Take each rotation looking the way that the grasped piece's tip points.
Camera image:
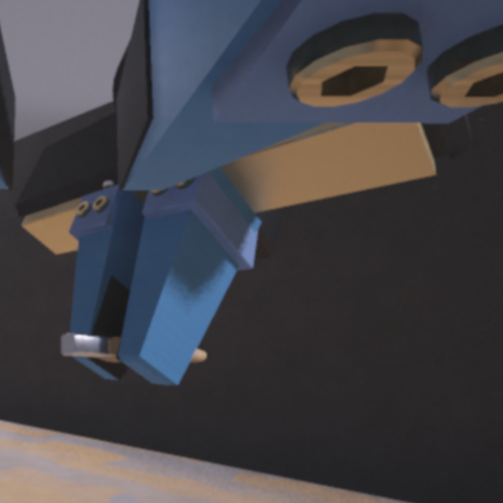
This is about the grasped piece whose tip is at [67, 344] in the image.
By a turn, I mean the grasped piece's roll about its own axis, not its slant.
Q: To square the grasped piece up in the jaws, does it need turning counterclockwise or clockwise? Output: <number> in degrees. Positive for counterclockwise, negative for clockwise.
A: 4.6
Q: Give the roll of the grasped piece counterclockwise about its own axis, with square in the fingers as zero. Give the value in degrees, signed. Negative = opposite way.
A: -4.6
